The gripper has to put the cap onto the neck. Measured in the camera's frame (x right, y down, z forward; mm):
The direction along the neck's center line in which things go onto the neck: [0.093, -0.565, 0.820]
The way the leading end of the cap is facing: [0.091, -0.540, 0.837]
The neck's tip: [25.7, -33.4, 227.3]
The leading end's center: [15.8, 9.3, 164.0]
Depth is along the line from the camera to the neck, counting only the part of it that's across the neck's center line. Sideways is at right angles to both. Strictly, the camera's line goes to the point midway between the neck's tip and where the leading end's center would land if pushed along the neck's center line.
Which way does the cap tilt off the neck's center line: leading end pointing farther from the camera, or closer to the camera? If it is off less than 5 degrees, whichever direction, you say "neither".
neither

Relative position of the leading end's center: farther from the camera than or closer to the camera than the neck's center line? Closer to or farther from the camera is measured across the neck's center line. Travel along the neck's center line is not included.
closer

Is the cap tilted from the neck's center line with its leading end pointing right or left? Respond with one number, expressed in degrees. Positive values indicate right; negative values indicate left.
-0.2

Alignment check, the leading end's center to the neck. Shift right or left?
right
